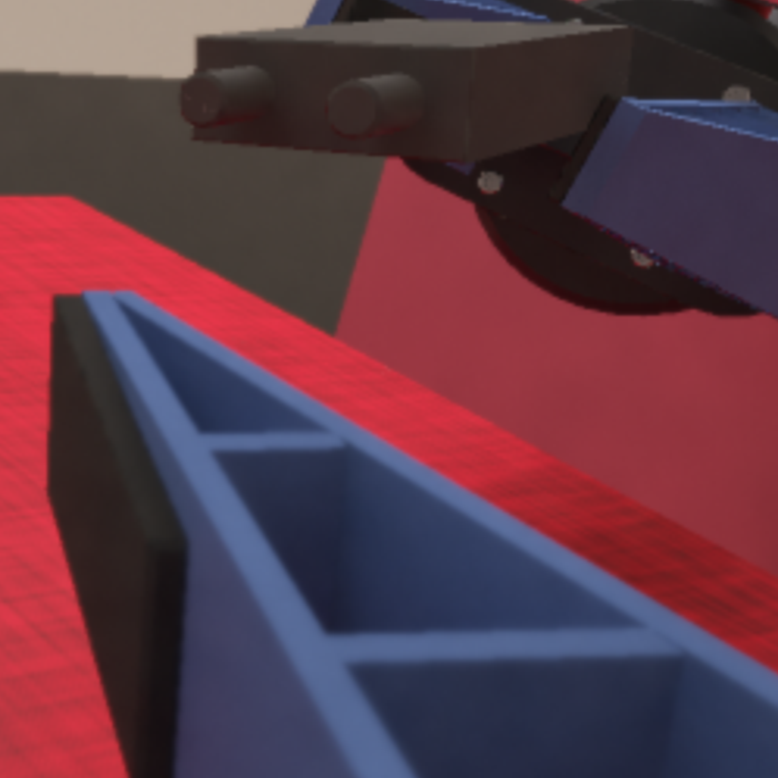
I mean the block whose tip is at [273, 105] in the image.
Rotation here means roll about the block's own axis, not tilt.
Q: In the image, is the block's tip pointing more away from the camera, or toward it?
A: toward

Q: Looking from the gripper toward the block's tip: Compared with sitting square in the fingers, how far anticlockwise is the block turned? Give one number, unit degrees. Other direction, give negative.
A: -21

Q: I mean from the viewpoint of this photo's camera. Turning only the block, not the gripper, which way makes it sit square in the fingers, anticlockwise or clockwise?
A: clockwise

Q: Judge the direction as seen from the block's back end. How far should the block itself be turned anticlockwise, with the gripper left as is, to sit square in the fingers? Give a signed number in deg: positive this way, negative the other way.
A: 21

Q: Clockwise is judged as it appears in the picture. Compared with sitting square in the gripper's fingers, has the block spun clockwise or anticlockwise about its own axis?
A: anticlockwise
